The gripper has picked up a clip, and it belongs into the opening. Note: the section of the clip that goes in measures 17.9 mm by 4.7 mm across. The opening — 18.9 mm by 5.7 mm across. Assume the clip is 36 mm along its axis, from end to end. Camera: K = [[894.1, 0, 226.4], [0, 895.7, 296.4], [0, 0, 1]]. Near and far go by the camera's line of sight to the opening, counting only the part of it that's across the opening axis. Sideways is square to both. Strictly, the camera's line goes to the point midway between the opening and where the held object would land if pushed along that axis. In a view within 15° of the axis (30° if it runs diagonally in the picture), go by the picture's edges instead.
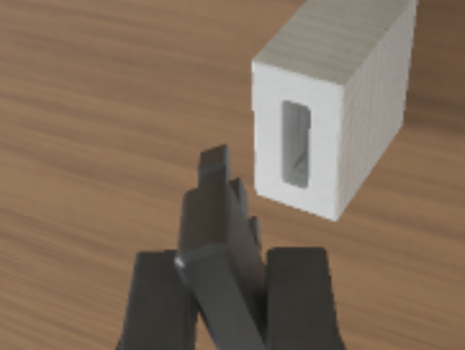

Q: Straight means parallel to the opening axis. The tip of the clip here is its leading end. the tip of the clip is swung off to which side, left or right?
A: left
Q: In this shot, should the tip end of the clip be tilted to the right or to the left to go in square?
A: It should be tilted to the right.
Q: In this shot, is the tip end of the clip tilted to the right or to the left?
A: It's tilted to the left.
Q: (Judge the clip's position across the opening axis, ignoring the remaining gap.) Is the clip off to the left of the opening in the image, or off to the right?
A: It's off to the left.
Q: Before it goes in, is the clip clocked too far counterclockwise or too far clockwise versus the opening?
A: counterclockwise
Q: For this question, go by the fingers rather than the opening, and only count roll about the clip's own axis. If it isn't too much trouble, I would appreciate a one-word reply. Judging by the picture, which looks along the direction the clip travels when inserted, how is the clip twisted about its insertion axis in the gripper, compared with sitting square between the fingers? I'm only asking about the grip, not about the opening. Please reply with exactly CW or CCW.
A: CCW
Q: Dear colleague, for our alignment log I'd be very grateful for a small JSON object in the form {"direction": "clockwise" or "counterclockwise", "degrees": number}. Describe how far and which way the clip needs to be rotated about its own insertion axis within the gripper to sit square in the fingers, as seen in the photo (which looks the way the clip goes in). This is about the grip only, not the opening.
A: {"direction": "clockwise", "degrees": 19.1}
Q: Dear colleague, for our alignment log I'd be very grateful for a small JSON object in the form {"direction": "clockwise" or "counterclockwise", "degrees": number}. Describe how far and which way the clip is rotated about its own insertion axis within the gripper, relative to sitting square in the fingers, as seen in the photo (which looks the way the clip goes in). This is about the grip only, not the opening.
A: {"direction": "counterclockwise", "degrees": 19.1}
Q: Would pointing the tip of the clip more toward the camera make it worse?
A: No
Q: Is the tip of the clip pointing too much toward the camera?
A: No
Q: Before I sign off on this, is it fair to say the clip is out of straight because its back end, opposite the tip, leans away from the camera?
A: No
